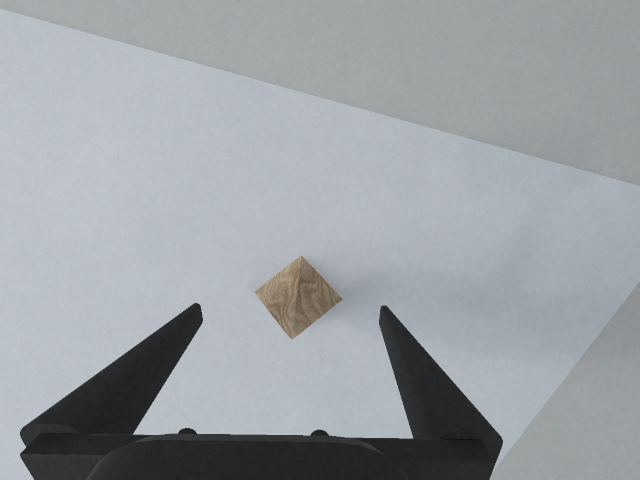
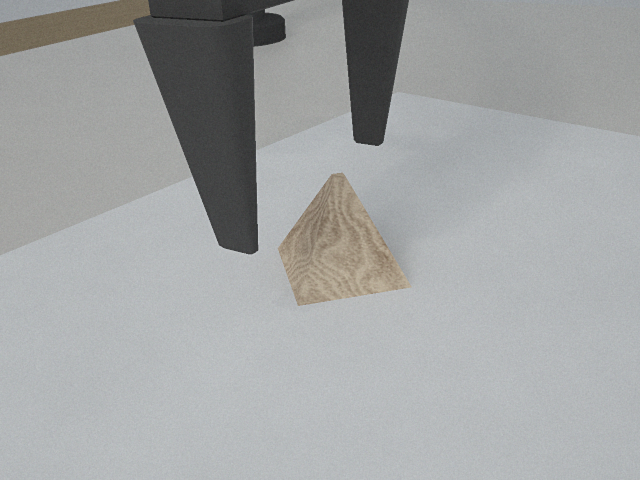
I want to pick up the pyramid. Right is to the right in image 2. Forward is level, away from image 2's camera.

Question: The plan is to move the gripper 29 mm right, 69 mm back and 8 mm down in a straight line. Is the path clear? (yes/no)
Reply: yes
